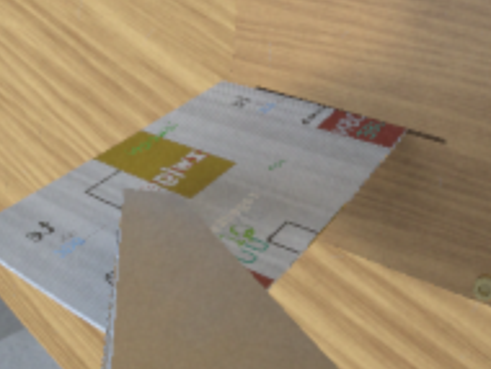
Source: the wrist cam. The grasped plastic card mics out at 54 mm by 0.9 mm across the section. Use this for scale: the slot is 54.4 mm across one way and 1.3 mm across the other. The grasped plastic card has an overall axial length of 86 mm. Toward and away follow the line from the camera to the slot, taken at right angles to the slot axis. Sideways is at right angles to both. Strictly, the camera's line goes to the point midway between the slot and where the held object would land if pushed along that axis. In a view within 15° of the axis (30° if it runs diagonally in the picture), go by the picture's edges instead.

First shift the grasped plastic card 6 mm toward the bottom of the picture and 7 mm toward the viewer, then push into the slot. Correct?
No. Swing the grasped plastic card's back end 8° toward the top of the picture and 5° toward the viewer, pivoting on its tip. Then make that move, and push it straight in.
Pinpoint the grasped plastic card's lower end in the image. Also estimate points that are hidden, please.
[308, 103]
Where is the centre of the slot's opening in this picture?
[344, 113]
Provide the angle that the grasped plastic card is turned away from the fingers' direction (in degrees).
45
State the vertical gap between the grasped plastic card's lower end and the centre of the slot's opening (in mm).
2
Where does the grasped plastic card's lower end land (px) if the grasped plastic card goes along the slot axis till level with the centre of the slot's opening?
[311, 102]
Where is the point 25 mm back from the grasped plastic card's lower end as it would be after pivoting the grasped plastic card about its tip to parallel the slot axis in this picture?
[255, 128]
